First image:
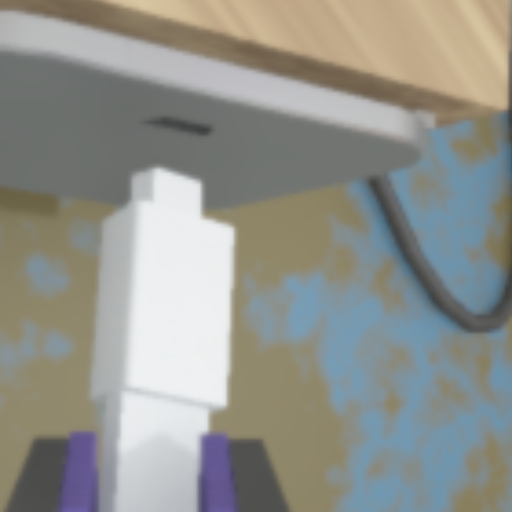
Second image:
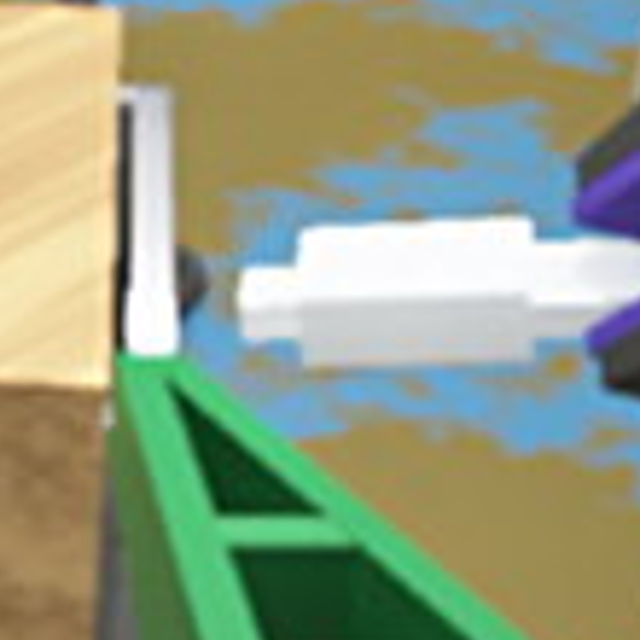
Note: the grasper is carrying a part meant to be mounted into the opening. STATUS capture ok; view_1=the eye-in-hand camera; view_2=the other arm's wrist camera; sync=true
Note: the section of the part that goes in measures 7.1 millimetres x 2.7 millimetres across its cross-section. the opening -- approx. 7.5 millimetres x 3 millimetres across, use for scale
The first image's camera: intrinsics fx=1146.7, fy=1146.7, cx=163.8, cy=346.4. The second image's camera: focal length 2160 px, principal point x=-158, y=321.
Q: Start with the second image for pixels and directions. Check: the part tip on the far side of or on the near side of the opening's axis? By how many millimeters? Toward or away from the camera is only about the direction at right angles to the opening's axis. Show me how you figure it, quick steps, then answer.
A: The second image: tip at x=244, y=302, opening at x=164, y=310
The first image: tip at x=171, y=179, opening at x=181, y=125
Let g be the gap along the axis, d the offset away from the second image's camera, and s the offset downward in the second image
s ≈ -1.0 mm
In the second image it looks 6.4 mm out along the axis: 1.0 g - 0.04 d = 6.4
In the first image it looks -0.8 mm across the axis (right is positive): 0.46 d - 0.89 s = -0.8
Solving: g = 6.3 mm, d = -3.7 mm
Final answer: 3.7 mm to the near side

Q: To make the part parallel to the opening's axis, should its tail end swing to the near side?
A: No

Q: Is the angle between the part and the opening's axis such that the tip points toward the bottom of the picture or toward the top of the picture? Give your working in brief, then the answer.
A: Tip at x=244, y=302
20 mm back along its center line: x=499, y=291
If it were straight, that would be at x=495, y=315
The difference has a component of 23.4 px toward the top of the picture
At about 12.54 px/mm, that's 23.4 / 12.54 = 1.9 mm
Its tail end leans asin(1.9 / 20) = 5° that way, so its tip points toward the bottom of the picture
Final answer: Down
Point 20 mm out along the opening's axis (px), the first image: x=171, y=323
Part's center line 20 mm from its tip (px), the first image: x=159, y=378
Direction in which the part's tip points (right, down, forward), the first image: [0.06, -0.96, 0.28]
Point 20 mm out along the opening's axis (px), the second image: x=408, y=323
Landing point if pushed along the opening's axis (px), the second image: x=166, y=298
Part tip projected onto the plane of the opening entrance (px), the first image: x=174, y=115

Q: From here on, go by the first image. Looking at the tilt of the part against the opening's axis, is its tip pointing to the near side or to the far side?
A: Far side

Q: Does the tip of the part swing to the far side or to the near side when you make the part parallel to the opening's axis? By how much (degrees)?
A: 12° to the near side

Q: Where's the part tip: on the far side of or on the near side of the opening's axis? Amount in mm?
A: 3.6 mm to the near side

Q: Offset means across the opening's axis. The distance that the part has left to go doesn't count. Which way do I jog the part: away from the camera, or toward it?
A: away
